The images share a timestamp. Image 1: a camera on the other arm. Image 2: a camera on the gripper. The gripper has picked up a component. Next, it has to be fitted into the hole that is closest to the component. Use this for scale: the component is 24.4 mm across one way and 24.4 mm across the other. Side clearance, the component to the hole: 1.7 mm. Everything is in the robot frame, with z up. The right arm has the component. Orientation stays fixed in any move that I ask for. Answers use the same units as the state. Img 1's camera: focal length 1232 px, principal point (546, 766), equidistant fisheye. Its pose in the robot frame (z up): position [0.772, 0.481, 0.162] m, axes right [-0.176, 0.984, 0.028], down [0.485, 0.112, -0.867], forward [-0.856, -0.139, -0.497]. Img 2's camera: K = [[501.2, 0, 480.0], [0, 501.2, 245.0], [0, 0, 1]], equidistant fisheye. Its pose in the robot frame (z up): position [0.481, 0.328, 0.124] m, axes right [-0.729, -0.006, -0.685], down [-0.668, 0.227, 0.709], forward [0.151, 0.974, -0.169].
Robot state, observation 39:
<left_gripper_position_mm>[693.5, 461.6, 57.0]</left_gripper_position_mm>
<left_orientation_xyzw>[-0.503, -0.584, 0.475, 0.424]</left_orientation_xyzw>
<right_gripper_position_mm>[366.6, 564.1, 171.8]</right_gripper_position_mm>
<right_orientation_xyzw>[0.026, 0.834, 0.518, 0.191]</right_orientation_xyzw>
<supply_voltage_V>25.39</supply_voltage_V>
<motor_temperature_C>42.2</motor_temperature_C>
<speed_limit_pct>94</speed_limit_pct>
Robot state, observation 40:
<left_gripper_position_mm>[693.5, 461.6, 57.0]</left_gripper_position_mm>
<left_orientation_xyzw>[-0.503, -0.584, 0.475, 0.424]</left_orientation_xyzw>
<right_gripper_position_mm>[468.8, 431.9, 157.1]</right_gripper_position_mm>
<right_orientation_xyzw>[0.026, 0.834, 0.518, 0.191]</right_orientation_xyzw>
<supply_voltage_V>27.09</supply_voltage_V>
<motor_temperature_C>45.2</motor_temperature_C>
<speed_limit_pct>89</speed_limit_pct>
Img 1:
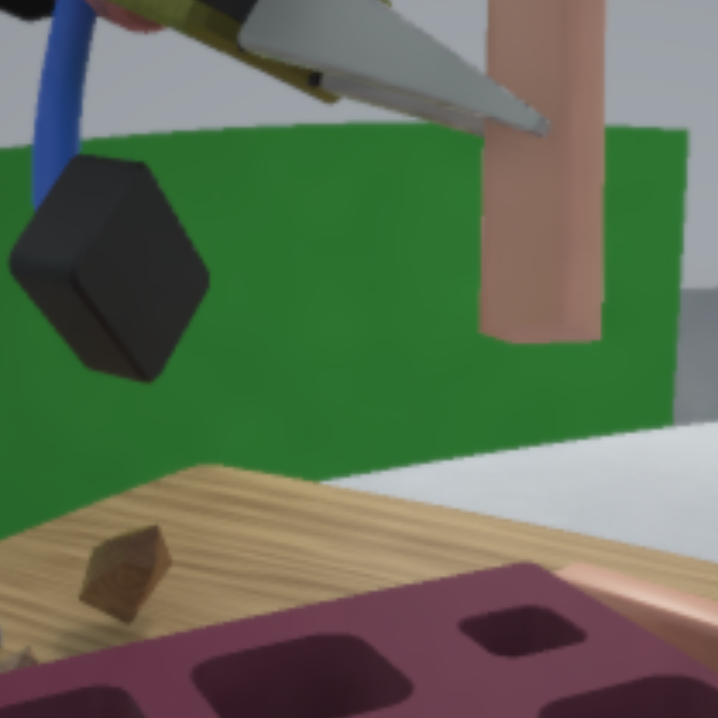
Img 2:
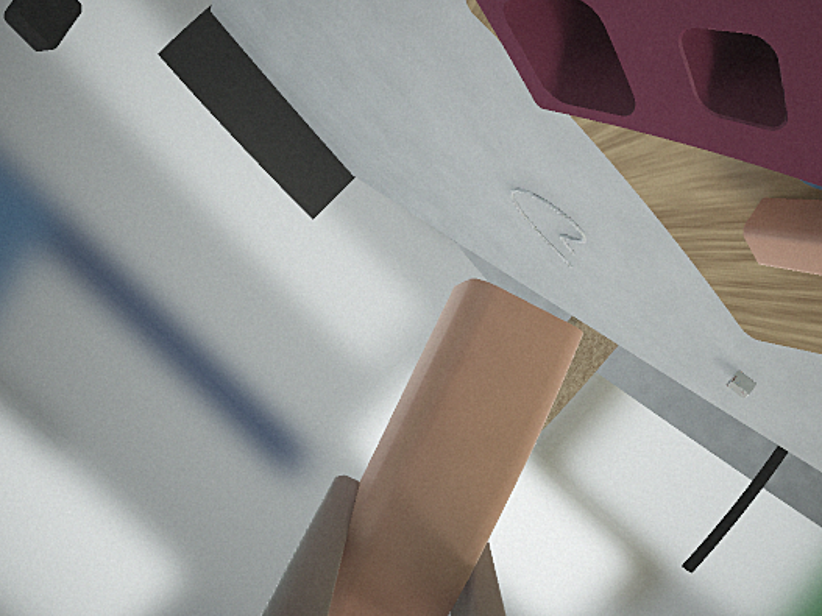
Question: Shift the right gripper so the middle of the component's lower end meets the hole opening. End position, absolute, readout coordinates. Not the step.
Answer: [465.7, 428.3, 78.1]
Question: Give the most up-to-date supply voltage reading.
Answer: 27.09 V
